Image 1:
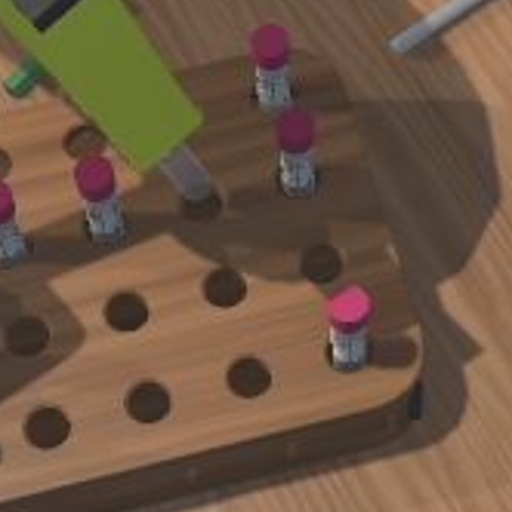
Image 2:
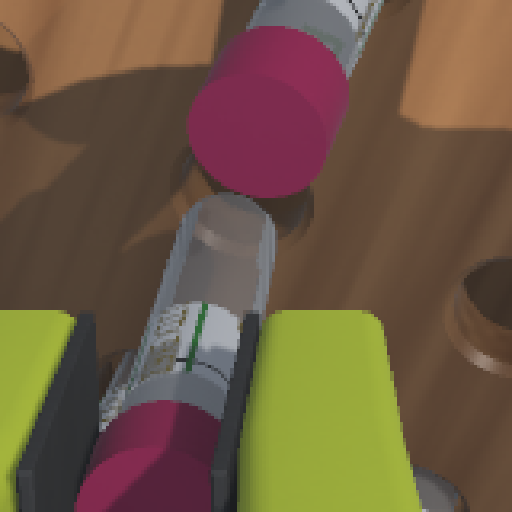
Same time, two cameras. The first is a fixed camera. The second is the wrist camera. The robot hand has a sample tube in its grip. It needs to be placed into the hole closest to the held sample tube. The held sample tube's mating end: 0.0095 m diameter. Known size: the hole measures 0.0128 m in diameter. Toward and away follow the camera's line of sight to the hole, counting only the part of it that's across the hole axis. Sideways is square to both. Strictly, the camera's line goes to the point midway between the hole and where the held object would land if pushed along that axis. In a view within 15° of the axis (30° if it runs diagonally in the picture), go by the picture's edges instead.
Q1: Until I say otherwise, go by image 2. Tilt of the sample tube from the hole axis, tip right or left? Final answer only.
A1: left
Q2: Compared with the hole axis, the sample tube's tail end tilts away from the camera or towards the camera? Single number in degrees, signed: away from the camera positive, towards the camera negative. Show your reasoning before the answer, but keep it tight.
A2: If it were straight, the sample tube would be seen about 37° from end-on
It's seen about 20° from end-on
Its tail end leans 37 - 20 = 17° towards the camera, so its tip points away from the camera
Answer: -17
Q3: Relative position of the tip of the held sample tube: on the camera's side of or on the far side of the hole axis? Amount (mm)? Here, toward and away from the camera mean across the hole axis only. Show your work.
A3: Image 2: tip at (228, 237), hole at (241, 195)
Image 1: tip at (198, 187), hole at (202, 200)
Let g be the gap along the axis, d the offset away from image 2's camera, and s the offset to the right in image 2
s ≈ 0.6 mm
In image 2 it looks 4.1 mm out along the axis: 0.58 g + 0.81 d = 4.1
In image 1 it looks -0.6 mm across the axis (right is positive): 1.0 d - 0.07 s = -0.6
Solving: g = 7.8 mm, d = -0.6 mm
Answer: 0.6 mm to the camera's side
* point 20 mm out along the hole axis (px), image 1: (197, 169)
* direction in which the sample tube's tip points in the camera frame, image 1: [0.31, 0.45, 0.84]
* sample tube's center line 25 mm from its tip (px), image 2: (202, 336)
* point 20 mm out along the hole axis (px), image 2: (185, 311)
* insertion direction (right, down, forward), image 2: [0.18, -0.55, 0.81]
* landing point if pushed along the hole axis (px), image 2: (249, 194)
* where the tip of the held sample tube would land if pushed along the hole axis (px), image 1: (200, 199)
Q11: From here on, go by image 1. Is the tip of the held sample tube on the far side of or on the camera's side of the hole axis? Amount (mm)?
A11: 0.6 mm to the far side
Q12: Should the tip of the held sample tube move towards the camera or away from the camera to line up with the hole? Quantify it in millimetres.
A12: 0.6 mm towards
